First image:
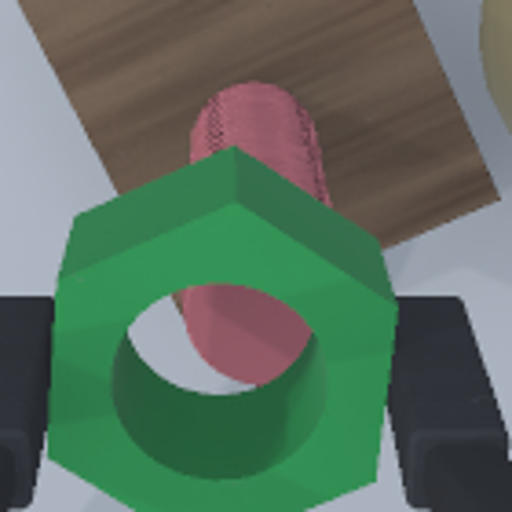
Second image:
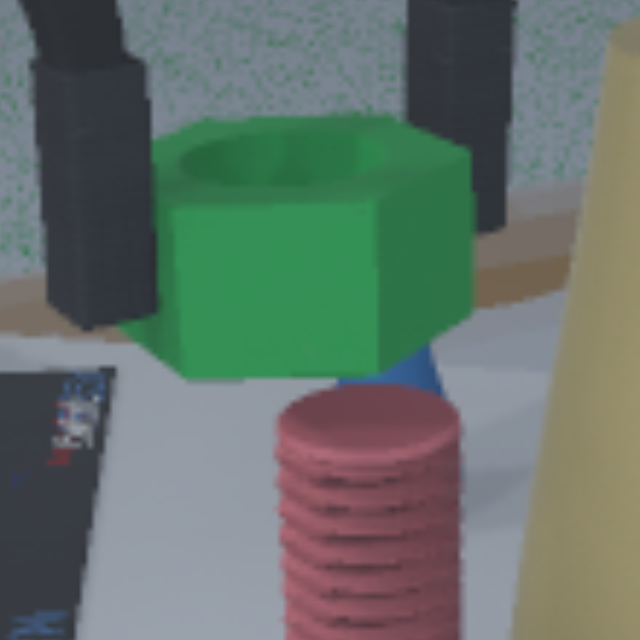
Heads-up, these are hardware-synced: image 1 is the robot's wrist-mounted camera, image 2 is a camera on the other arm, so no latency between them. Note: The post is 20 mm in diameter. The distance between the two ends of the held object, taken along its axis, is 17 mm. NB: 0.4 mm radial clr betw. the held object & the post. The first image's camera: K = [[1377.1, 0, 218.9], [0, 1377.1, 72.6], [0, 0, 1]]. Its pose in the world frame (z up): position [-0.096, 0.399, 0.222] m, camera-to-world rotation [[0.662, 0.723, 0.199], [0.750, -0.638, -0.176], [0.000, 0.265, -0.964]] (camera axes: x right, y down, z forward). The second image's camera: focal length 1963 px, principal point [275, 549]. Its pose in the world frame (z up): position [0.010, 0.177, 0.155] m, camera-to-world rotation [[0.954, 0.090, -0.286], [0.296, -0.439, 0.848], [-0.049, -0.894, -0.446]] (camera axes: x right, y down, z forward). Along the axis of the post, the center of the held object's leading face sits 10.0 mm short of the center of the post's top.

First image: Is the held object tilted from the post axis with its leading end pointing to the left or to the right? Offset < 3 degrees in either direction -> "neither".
neither
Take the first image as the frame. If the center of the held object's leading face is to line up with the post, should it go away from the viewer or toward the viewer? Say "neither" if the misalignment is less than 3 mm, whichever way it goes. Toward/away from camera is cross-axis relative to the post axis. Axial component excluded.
Away
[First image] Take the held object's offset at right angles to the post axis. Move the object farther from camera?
Yes
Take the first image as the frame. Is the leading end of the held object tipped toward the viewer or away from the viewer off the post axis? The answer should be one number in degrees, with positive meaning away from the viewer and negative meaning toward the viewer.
0
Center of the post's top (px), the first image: [266, 312]
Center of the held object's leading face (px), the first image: [219, 307]
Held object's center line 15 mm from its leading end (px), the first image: [219, 373]
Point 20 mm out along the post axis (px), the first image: [273, 398]
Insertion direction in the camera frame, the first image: [0.00, -0.27, 0.96]
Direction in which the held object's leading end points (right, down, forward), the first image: [0.00, -0.27, 0.96]
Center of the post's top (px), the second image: [367, 416]
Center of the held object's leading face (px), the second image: [290, 321]
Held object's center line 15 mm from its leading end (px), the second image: [283, 177]
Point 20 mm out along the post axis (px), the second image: [361, 228]
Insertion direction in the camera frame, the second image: [0.05, 0.89, 0.45]
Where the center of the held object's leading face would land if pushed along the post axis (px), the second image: [295, 412]
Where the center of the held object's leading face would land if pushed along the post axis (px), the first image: [219, 269]
